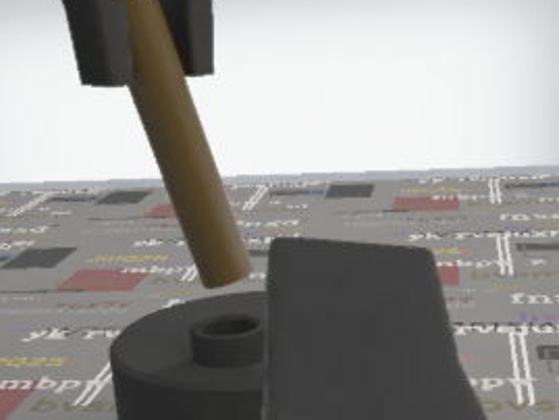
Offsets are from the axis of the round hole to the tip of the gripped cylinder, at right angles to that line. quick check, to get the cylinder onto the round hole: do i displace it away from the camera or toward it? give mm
toward the camera, 5.6 mm

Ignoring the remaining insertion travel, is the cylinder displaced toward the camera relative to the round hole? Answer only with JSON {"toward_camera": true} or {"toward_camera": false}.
{"toward_camera": false}

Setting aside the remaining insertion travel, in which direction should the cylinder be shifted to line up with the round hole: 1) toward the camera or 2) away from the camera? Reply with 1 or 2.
1

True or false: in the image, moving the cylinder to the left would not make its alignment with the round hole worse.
True

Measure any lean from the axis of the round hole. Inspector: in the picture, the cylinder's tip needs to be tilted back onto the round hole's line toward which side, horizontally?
Left
